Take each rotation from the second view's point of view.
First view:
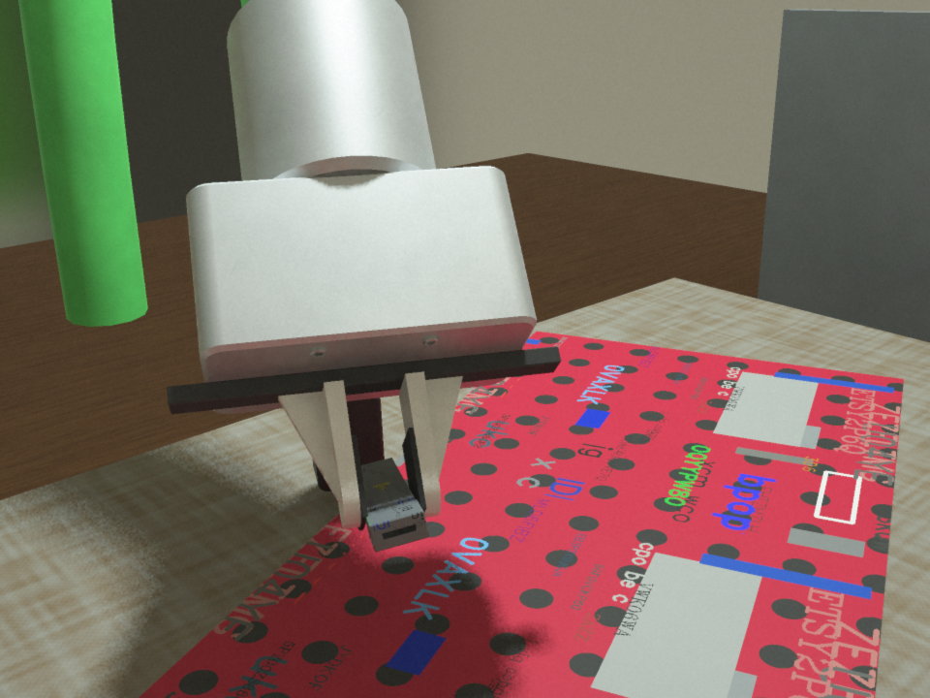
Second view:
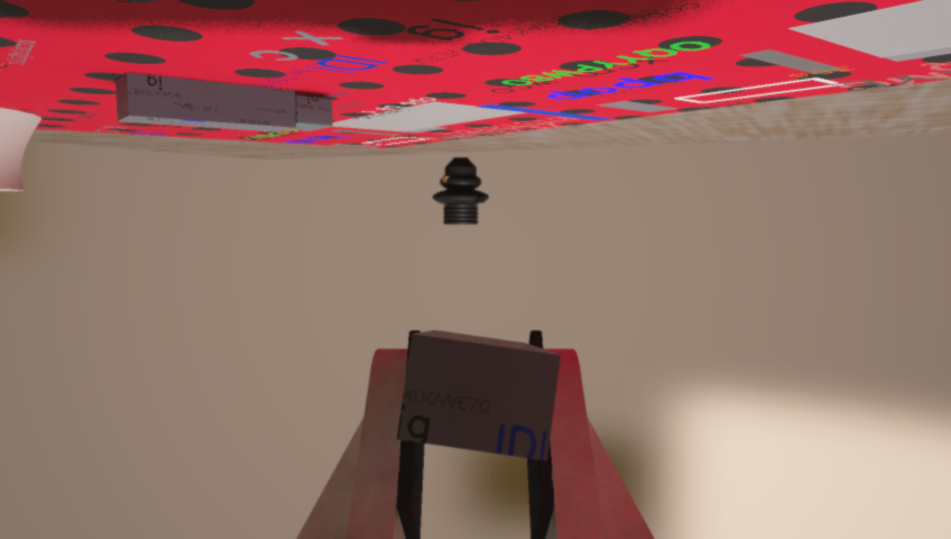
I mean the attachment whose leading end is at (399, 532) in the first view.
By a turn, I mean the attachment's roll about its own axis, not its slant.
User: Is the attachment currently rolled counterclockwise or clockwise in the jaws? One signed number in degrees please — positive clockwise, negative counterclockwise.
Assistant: +8
